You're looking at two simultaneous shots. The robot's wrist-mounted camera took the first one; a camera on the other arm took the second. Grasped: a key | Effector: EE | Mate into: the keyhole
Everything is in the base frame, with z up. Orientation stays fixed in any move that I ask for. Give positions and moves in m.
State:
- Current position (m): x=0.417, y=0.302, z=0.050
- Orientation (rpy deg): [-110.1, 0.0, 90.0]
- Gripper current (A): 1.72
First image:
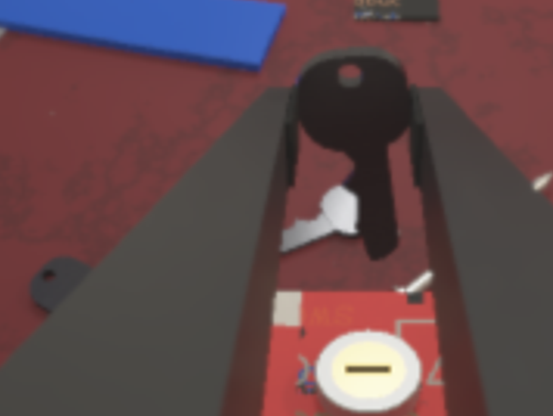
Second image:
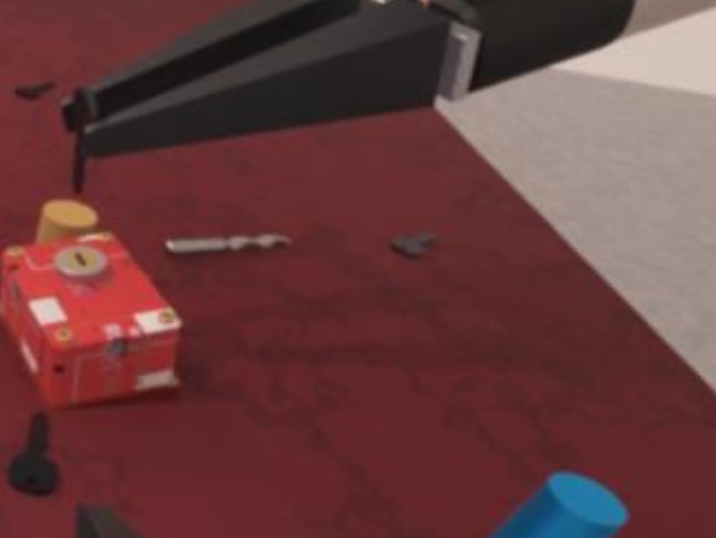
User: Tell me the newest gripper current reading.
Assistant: 1.72 A
